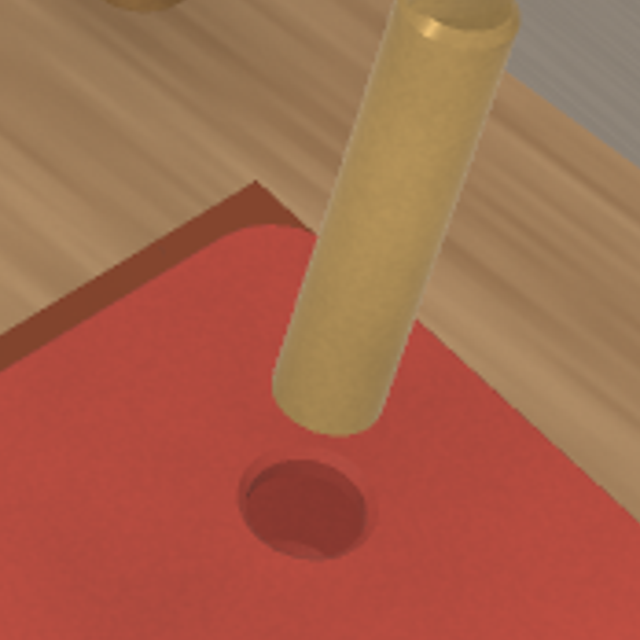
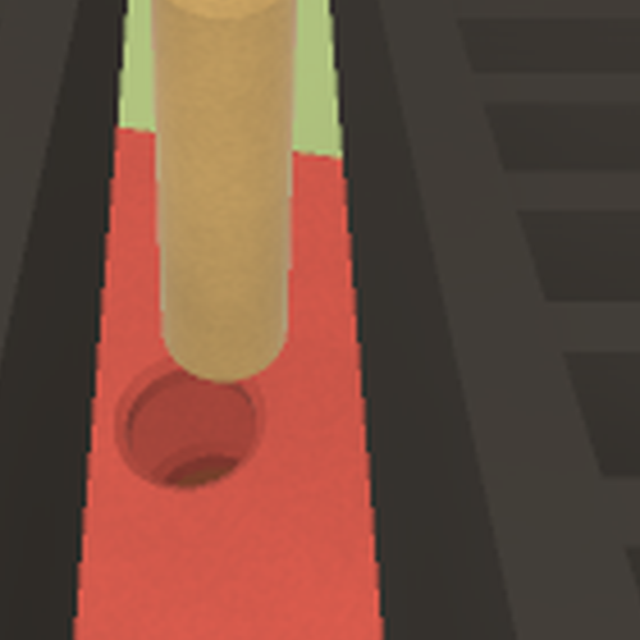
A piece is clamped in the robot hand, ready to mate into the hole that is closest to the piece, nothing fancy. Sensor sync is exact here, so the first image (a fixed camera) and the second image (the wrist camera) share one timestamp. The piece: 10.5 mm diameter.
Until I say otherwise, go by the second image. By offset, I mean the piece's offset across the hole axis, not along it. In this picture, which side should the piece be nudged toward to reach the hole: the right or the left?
It should be nudged toward the left.
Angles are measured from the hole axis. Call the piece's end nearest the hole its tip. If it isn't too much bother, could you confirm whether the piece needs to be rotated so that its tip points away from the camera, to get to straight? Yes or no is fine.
No
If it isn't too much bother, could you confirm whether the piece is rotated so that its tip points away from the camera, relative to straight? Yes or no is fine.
Yes
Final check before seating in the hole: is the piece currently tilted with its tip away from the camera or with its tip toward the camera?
It is tilted with its tip 2° away from the camera.
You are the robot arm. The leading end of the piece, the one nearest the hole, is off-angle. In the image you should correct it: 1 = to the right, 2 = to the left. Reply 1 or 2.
1
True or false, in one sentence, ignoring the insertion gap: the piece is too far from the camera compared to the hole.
True, it is too far from the camera.
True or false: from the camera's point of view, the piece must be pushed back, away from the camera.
False
